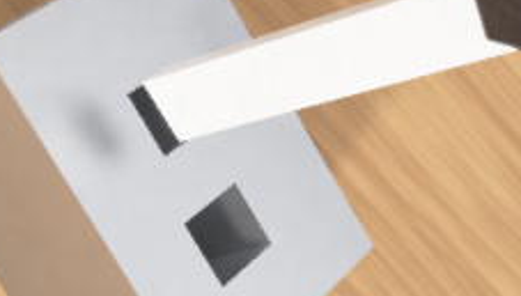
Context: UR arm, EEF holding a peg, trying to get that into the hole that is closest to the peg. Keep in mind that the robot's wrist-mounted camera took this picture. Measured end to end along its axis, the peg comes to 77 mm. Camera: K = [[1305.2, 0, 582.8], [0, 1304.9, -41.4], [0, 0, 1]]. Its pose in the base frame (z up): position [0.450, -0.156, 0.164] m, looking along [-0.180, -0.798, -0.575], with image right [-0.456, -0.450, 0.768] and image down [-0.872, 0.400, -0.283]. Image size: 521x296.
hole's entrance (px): [158, 117]
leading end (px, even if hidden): [168, 105]
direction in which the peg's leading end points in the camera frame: [-0.80, 0.25, 0.55]
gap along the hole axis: 7.5 mm
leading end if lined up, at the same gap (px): [194, 104]
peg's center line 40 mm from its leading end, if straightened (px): [401, 18]
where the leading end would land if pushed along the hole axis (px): [131, 119]

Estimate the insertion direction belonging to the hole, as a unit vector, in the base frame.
[0.00, 0.00, -1.00]

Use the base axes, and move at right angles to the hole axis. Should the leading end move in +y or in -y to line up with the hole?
-y

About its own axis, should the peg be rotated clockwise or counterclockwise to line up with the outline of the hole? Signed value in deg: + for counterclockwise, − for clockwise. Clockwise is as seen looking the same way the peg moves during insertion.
-3.1

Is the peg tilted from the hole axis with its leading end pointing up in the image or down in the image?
up

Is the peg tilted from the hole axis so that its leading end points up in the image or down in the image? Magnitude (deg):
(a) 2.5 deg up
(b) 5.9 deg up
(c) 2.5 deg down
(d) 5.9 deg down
a

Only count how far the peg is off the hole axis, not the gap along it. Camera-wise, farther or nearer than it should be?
Nearer

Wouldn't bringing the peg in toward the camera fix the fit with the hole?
No

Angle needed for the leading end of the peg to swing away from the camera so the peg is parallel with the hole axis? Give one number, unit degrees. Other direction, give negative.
1.4

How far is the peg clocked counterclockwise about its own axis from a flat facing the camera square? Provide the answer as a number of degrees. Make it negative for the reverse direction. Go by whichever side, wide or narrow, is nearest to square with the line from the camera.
18.6
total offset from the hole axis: 3.7 mm
